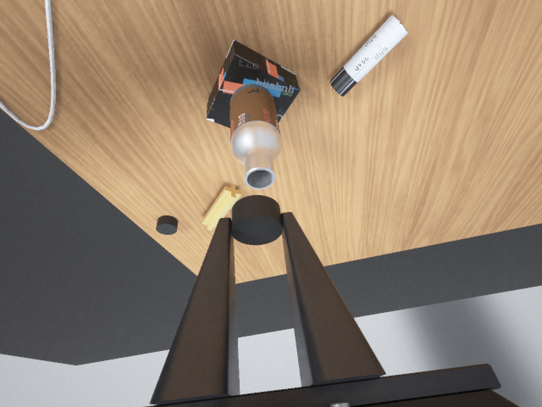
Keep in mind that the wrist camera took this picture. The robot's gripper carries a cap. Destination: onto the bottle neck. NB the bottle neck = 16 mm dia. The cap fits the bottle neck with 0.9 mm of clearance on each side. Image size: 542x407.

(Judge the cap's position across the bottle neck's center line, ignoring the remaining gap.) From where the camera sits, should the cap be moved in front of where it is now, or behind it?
behind
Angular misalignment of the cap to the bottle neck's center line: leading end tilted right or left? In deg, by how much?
Right, 2 deg
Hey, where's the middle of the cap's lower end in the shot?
[256, 210]
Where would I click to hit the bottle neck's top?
[260, 179]
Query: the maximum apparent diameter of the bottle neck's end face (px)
32 px
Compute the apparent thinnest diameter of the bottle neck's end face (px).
22 px
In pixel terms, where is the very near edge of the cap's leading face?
[254, 194]
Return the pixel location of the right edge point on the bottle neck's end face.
[276, 177]
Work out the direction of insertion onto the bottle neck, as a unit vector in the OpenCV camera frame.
[-0.10, -0.78, 0.62]
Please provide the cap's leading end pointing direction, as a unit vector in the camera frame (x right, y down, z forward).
[-0.07, -0.77, 0.64]
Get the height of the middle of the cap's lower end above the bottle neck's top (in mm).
21 mm
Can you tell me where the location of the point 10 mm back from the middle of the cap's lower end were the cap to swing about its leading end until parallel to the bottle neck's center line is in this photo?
[257, 229]
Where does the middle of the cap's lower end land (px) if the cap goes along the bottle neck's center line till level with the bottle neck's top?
[253, 176]
